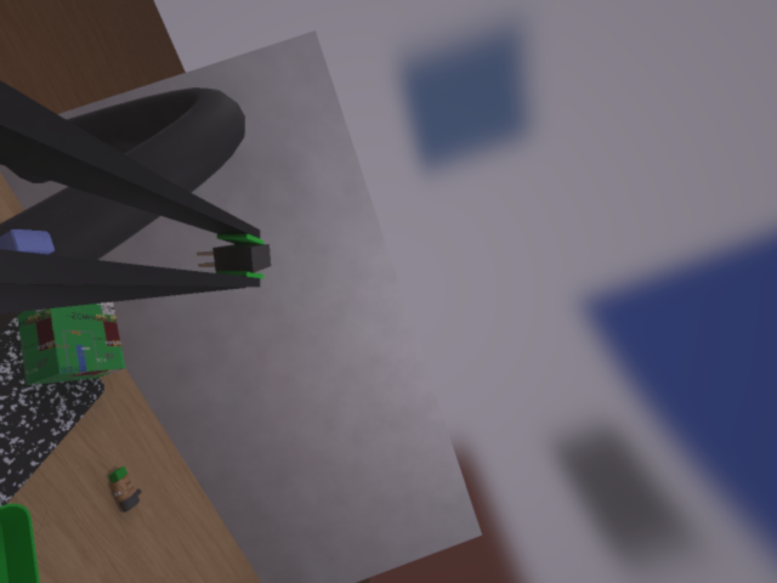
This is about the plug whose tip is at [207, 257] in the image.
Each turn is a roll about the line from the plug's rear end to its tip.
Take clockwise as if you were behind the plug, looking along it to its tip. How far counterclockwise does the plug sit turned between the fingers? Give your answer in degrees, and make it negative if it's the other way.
13

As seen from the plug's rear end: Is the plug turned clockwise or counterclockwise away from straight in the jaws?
counterclockwise
